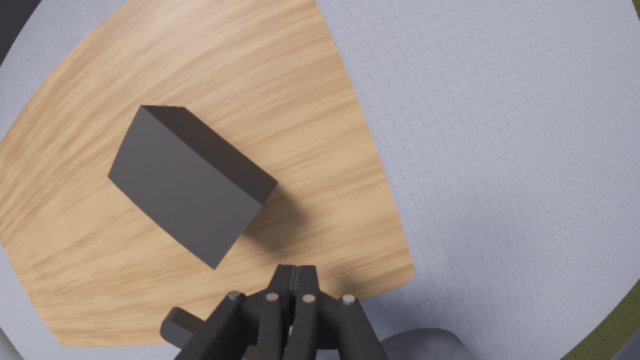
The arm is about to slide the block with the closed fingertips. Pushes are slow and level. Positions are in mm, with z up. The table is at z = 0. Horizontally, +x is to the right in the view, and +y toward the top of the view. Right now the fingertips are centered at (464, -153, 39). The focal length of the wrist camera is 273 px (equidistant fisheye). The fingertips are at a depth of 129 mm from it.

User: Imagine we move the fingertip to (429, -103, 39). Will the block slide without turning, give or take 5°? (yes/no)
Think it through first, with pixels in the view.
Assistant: The push goes from (297, 283) to (218, 186).
In the view, it goes mostly up.
The center of mass is at (194, 179). Projected to the push's height, it's at (180, 186).
The push's line passes right of the center of mass.
Pushing up, right of the center of mass, turns it counterclockwise.
Answer: no
